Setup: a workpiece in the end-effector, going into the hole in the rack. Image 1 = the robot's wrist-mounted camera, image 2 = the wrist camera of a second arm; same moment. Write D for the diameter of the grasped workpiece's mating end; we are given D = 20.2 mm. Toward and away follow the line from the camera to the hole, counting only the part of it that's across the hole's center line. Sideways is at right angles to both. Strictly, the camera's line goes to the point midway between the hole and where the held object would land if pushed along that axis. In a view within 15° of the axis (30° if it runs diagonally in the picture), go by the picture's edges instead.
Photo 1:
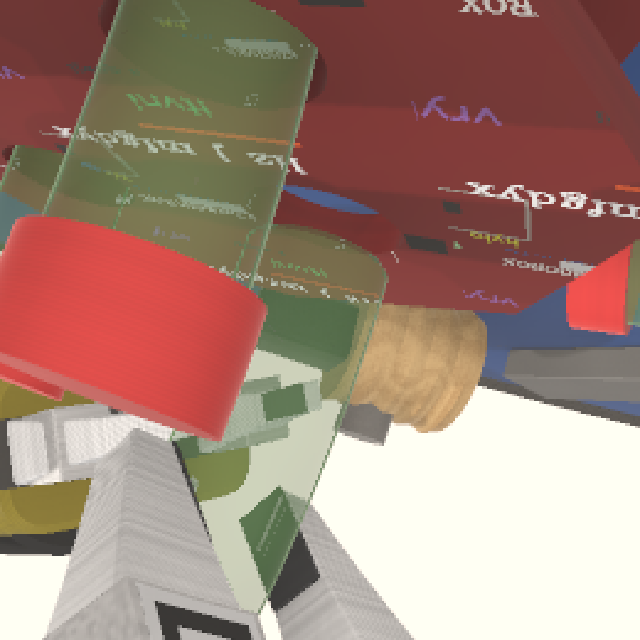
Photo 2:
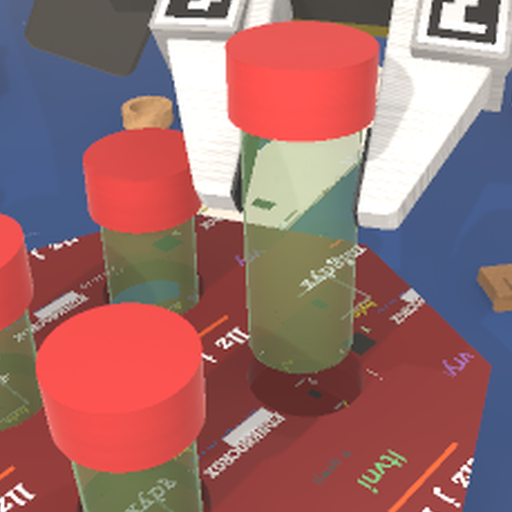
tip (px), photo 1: [319, 252]
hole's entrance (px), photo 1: [322, 221]
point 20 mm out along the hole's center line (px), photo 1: [279, 361]
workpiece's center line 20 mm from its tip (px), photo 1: [268, 398]
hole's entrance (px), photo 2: [306, 375]
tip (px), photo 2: [300, 343]
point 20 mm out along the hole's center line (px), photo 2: [309, 294]
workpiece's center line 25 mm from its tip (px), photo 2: [300, 235]
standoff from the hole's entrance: 5.4 mm
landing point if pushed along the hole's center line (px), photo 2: [299, 363]
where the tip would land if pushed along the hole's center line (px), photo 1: [329, 214]
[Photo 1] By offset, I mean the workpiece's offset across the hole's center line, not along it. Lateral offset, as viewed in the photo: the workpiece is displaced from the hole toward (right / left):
Right
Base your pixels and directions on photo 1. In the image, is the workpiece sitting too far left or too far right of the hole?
Right
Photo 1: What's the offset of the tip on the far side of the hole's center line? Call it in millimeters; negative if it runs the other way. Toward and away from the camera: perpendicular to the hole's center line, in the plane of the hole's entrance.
-3.6
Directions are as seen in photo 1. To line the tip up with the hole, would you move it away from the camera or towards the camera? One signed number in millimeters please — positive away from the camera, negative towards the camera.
3.6
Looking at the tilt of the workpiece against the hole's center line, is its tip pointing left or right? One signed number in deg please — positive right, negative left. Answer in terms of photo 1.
1
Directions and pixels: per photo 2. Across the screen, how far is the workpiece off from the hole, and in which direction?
1.4 mm to the left
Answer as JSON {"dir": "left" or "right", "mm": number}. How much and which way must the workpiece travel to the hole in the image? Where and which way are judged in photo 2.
{"dir": "right", "mm": 1.4}
